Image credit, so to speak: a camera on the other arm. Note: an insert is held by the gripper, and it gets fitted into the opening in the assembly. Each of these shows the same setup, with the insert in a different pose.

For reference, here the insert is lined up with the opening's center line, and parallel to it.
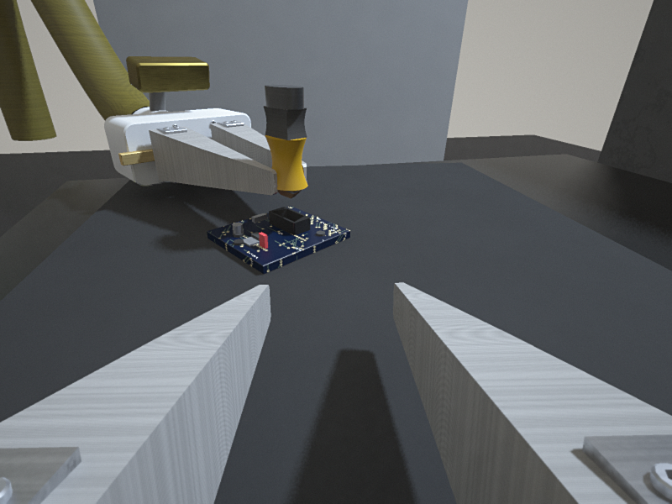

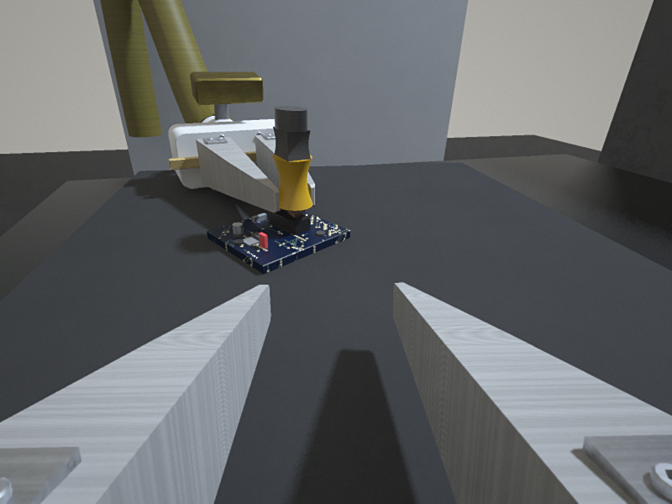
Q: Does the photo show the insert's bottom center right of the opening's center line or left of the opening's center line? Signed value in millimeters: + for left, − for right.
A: -3.6
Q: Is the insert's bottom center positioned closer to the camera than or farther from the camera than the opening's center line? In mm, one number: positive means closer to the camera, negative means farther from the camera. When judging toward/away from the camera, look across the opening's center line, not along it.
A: 4.4
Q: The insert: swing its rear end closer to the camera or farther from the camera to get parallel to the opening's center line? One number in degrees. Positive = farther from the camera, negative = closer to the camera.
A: -1
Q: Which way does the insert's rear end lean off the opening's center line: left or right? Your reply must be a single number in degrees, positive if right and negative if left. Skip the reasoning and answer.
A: 0
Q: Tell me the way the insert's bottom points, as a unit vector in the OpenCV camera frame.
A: [-0.02, 0.89, 0.45]
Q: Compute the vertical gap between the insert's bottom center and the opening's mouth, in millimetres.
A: 1.5 mm

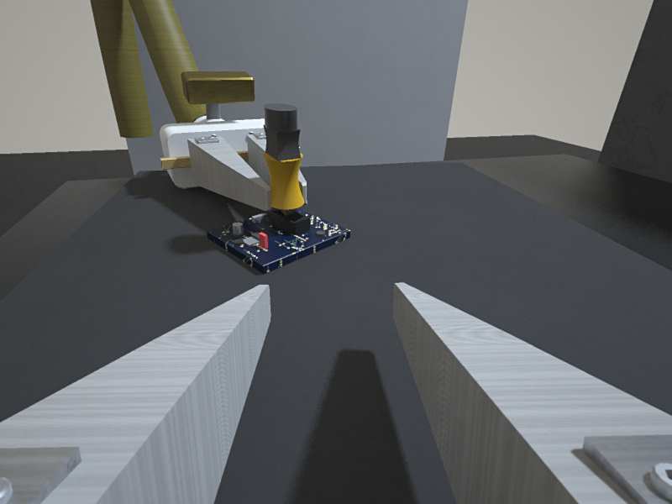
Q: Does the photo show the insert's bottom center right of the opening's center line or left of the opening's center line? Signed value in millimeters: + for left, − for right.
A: 2.0
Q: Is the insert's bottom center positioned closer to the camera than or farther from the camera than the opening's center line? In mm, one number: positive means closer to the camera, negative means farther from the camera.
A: 1.4
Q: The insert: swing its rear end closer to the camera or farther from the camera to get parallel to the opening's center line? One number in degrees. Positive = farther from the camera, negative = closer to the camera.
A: 2
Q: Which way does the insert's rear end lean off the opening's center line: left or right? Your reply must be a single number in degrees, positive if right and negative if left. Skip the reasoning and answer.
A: -1
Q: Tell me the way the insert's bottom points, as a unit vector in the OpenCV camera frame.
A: [-0.01, 0.87, 0.50]
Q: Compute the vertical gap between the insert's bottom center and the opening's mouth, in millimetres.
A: 2.2 mm

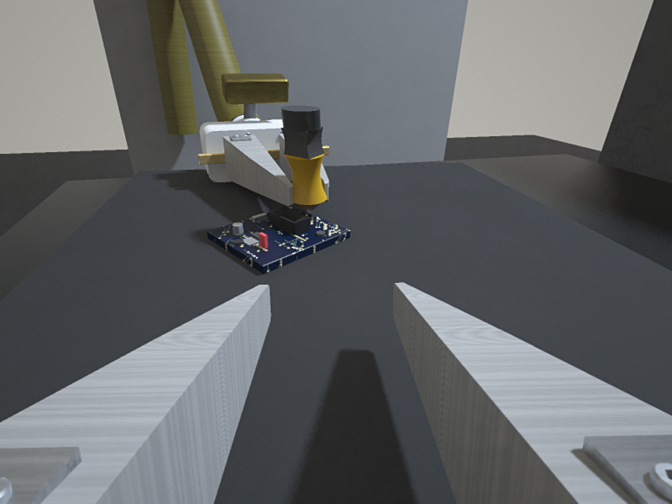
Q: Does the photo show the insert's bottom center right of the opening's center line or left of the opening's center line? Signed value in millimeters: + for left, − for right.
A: -14.2
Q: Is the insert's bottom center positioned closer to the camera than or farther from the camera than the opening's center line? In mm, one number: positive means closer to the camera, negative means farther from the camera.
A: -10.4
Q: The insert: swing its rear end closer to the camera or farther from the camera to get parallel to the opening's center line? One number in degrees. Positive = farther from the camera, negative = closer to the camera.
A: 3
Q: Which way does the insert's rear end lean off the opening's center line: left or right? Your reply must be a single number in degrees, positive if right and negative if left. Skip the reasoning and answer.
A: -4
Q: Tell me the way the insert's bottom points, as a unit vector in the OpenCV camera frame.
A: [0.04, 0.86, 0.51]
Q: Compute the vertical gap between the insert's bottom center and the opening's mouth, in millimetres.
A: 0.6 mm

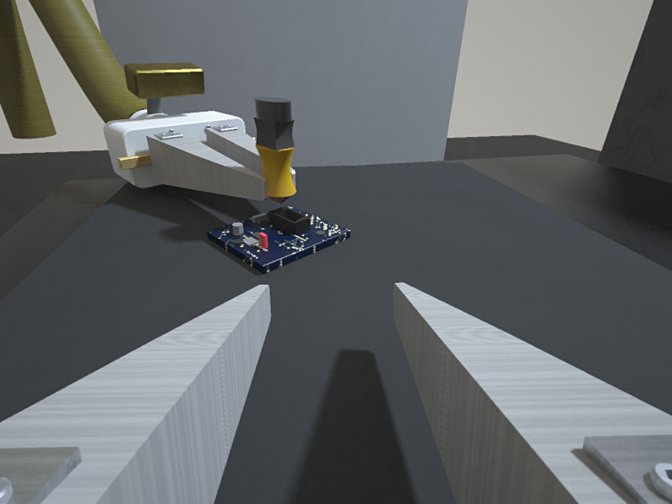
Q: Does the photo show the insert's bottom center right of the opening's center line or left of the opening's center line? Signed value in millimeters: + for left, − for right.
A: 7.3
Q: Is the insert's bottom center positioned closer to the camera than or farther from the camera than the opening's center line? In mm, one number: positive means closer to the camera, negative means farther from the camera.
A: -14.6
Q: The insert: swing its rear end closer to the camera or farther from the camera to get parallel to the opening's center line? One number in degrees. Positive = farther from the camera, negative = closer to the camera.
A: 1
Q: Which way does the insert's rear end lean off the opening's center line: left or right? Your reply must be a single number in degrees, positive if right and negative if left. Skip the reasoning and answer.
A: 0
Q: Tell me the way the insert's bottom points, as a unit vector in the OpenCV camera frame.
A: [-0.03, 0.88, 0.48]
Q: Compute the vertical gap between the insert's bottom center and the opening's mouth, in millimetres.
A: 4.8 mm

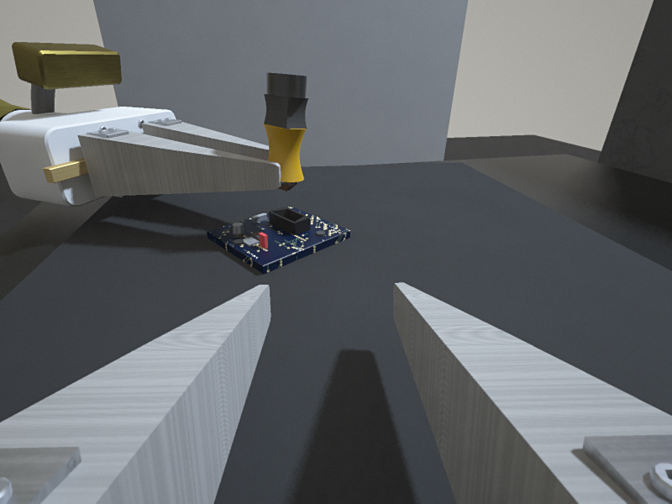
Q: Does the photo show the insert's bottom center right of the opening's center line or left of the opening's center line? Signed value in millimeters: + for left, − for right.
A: 3.2
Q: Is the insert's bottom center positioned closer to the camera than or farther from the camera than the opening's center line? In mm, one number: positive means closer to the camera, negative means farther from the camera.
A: 4.8
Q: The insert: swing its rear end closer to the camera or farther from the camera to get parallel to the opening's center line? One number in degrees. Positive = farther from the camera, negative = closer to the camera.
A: -3
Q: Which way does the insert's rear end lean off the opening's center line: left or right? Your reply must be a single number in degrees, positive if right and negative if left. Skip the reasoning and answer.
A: 4
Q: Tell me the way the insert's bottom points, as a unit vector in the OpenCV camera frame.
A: [-0.09, 0.91, 0.40]
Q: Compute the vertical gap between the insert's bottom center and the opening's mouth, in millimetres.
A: 20.0 mm

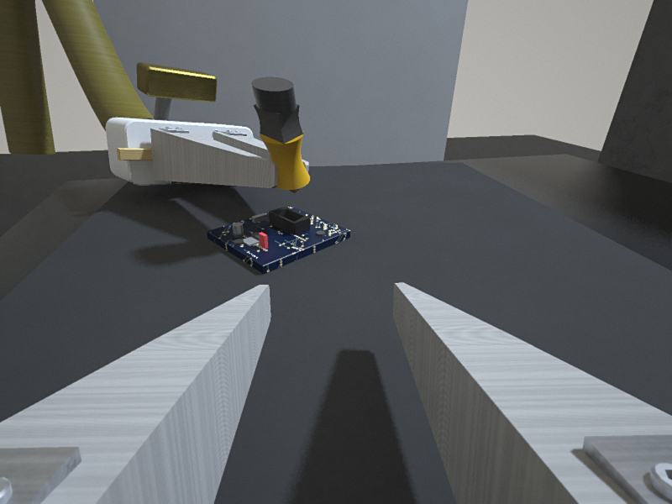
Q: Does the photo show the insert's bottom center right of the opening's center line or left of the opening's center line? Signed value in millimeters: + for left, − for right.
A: -2.6
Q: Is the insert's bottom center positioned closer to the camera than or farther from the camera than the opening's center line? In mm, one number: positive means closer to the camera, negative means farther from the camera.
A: 0.7
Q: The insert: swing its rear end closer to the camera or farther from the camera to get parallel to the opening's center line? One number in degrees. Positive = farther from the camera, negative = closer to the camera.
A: 15
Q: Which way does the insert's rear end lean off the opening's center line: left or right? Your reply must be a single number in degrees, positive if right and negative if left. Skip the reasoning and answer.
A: -7
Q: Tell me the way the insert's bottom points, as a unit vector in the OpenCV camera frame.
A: [0.08, 0.73, 0.68]
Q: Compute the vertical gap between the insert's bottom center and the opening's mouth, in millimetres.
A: 18.4 mm
